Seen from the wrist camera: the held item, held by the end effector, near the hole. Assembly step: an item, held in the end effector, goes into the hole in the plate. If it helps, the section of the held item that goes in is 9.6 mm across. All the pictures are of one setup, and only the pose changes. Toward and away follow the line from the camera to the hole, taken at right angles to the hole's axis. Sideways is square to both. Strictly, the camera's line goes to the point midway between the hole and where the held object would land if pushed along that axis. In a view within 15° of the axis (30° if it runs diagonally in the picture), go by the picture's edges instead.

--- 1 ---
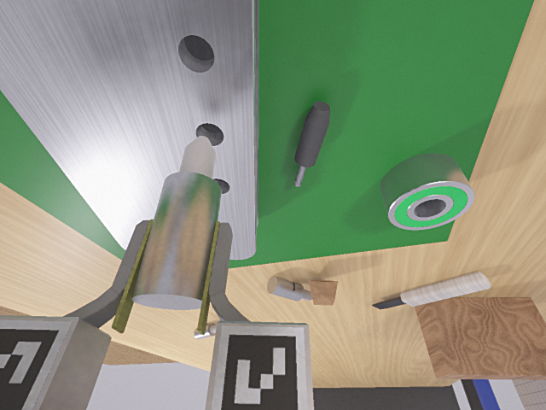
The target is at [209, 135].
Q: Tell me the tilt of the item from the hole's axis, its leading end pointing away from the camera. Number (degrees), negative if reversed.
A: -6
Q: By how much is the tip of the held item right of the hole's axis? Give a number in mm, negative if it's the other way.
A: -1.7
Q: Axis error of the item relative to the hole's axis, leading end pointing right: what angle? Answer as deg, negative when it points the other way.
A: -3
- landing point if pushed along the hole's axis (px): [207, 124]

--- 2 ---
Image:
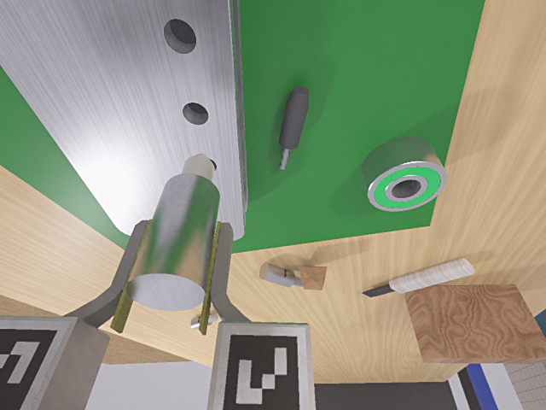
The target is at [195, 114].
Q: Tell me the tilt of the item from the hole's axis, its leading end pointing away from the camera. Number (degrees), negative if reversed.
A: 8
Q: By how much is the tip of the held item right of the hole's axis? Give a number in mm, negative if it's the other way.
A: 6.5
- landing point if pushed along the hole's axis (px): [212, 119]

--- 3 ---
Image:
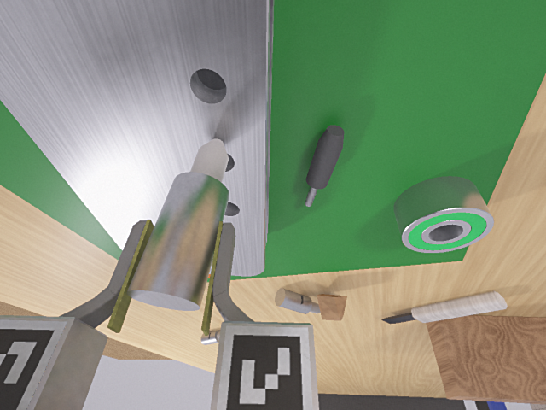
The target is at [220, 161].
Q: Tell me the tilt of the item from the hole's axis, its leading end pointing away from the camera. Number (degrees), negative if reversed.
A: -6
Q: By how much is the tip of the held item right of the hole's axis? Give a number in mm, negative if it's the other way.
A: -2.5
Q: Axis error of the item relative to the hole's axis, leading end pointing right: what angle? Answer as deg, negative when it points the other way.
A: 2
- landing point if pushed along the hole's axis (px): [217, 142]

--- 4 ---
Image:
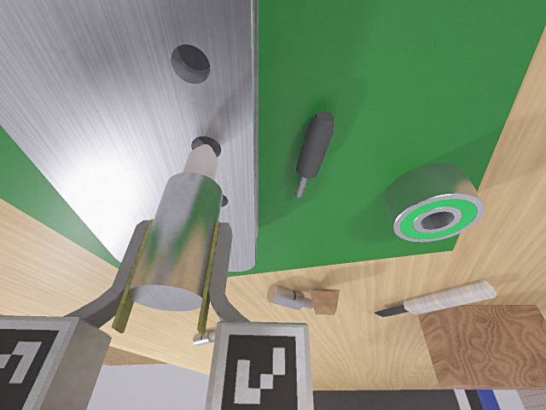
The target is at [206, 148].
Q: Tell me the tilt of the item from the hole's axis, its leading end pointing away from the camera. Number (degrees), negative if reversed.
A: 0
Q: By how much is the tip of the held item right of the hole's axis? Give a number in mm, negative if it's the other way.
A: 0.0
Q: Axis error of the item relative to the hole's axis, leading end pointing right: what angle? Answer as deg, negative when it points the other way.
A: 0
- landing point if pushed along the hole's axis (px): [206, 148]

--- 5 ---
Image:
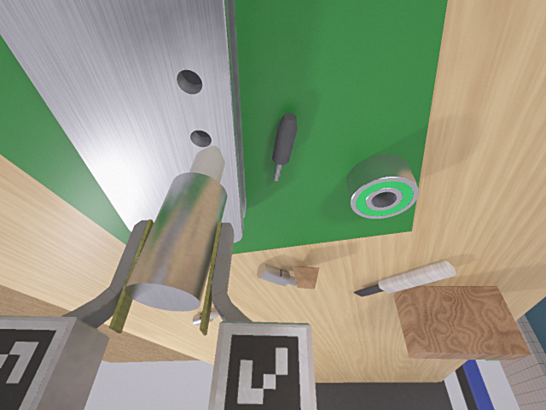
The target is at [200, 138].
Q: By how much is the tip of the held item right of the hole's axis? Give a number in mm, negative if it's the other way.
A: 5.9
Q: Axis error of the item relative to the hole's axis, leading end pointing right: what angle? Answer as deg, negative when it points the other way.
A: 3
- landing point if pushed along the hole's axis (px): [227, 98]

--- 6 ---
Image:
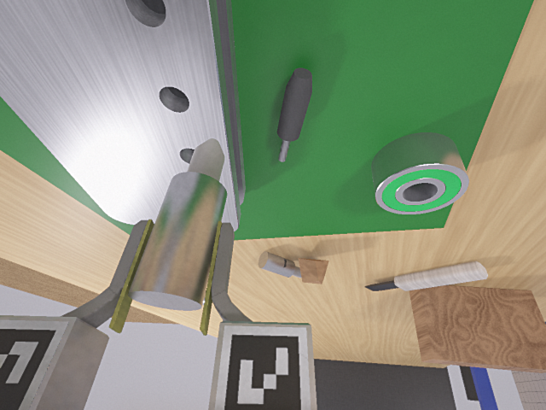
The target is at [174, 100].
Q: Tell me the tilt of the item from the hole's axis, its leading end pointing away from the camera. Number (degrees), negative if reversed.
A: 0
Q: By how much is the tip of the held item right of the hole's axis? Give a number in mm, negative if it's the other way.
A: 15.8
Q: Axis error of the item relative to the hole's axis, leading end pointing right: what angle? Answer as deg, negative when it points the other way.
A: 0
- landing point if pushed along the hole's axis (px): [220, 118]
